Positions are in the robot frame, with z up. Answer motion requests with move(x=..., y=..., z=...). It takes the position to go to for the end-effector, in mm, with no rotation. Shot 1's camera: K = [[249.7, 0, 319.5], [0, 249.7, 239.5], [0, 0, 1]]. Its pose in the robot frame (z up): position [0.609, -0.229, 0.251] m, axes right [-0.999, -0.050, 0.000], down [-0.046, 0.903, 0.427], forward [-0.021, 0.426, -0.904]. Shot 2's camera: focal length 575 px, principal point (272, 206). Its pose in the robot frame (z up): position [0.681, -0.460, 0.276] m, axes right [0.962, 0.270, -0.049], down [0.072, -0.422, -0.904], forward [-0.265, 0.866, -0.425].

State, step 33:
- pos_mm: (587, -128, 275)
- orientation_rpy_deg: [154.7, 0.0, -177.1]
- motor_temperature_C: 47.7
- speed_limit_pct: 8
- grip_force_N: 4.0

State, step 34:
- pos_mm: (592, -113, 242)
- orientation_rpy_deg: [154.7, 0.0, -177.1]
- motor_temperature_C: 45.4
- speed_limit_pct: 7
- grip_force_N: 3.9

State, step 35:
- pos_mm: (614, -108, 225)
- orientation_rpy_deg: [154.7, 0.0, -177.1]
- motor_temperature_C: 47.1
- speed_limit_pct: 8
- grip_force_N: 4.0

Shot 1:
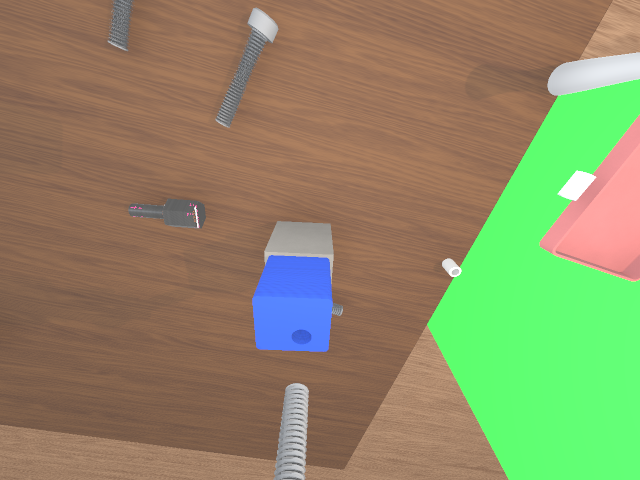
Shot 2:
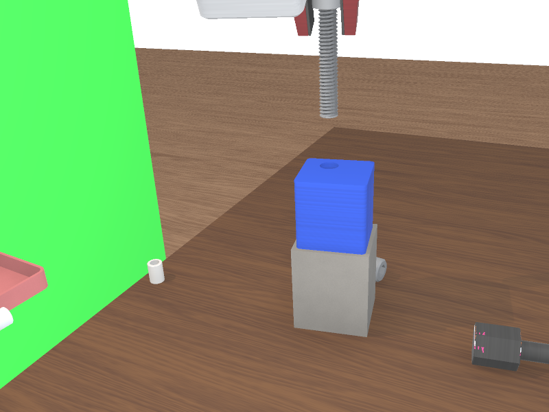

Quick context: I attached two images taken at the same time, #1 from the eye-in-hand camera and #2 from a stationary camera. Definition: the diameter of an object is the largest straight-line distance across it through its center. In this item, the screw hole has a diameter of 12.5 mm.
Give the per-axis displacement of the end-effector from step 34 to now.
(22, 5, -17)
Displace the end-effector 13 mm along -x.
move(x=601, y=-108, z=225)
